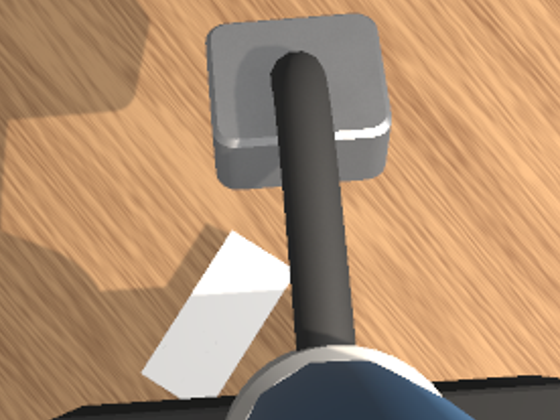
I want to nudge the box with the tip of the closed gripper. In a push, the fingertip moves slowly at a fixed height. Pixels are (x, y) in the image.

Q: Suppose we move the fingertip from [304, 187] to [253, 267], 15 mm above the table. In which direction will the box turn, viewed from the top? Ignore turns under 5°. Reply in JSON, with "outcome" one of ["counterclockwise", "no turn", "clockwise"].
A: {"outcome": "no turn"}
